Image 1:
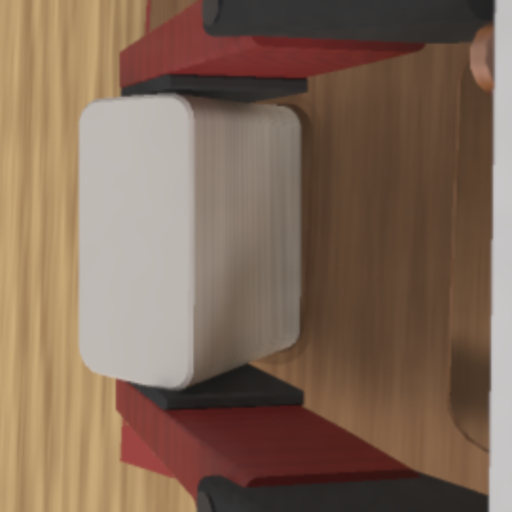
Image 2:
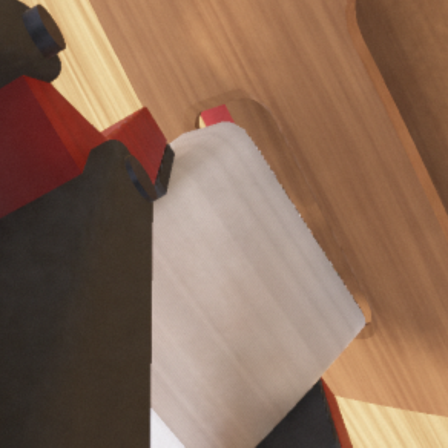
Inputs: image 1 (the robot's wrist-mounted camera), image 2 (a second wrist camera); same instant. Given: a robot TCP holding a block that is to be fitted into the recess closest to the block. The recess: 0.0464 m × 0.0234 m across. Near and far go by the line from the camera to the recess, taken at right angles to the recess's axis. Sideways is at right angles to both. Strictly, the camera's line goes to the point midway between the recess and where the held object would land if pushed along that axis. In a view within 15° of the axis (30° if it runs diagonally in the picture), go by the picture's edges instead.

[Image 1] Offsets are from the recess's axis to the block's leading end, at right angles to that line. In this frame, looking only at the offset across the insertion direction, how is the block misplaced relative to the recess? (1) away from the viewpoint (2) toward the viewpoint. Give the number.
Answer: 2

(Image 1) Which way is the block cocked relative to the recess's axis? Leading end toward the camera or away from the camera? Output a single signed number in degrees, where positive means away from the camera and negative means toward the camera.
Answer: 0.3

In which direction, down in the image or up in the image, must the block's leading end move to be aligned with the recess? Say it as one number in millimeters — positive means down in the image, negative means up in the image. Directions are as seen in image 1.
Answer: 0.0
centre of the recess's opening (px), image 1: [244, 224]
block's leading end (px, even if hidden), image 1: [246, 225]
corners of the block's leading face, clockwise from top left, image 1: [198, 113], [298, 108], [298, 347], [198, 331]
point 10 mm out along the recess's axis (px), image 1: [218, 222]
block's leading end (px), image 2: [273, 231]
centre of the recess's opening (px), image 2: [276, 224]
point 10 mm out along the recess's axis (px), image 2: [235, 256]
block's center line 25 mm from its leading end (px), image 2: [167, 328]
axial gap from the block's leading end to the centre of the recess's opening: 2.3 mm
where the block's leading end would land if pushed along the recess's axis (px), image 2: [282, 224]
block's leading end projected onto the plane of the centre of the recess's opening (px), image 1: [251, 225]

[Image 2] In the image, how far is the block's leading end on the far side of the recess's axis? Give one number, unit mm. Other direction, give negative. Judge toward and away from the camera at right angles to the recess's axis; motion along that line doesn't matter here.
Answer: -1.4

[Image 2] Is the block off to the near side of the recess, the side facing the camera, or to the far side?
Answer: near

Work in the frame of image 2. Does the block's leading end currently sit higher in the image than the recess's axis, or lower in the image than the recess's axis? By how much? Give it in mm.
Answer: lower, 0.6 mm

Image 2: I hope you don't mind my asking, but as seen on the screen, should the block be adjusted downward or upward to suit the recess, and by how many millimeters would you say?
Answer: Upward, 0.6 mm
